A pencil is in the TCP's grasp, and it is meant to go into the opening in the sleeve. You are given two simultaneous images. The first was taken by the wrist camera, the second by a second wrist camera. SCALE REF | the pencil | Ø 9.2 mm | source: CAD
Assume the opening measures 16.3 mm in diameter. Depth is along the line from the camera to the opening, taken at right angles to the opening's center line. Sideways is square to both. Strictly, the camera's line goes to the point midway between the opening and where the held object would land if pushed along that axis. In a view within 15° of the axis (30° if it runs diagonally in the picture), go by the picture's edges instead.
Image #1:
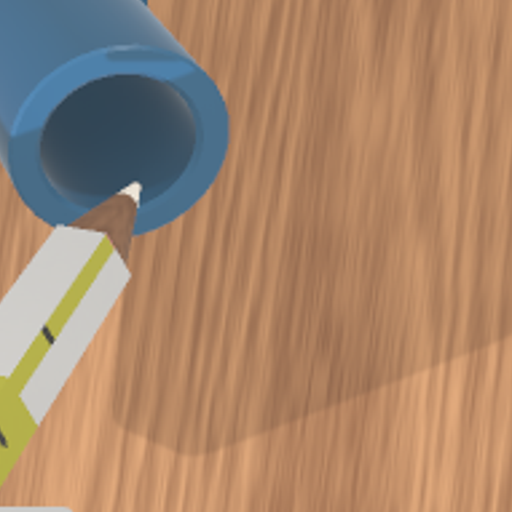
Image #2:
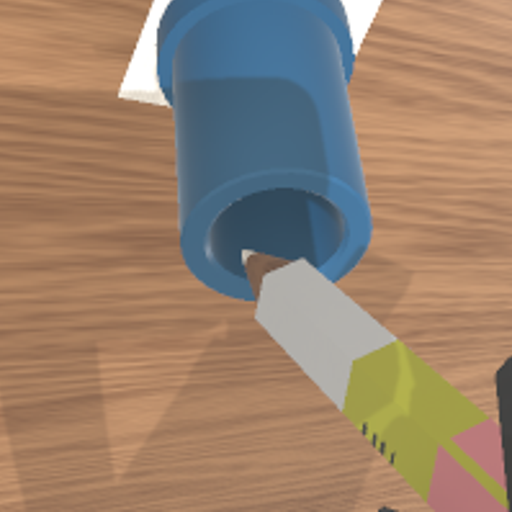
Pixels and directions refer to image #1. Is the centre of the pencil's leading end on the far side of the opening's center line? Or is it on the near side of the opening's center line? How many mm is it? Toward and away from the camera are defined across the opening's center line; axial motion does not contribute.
Far side, 3.9 mm

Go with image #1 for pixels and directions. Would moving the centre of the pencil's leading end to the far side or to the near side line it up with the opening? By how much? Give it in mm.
Near side, 3.9 mm

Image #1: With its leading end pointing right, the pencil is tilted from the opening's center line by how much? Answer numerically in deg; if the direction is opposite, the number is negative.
+27

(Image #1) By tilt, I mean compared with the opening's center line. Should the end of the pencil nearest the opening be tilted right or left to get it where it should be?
left
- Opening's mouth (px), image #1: [119, 146]
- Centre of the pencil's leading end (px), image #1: [136, 186]
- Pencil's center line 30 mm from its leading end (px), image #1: [41, 326]
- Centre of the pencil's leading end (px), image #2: [245, 253]
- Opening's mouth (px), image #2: [277, 239]
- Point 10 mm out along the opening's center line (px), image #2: [285, 306]
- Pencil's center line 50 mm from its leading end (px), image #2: [411, 413]
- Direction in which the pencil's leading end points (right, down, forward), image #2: [-0.36, -0.04, 0.93]
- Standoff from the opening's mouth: 2.0 mm
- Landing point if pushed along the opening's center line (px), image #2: [243, 240]
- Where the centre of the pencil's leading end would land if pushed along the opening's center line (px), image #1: [130, 177]

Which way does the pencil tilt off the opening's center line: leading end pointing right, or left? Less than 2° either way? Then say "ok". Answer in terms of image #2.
Left

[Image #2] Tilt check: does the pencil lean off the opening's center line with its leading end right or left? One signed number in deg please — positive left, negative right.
+16

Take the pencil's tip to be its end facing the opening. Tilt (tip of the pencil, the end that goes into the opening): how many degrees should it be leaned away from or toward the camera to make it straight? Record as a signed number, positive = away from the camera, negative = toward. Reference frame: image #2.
-30°
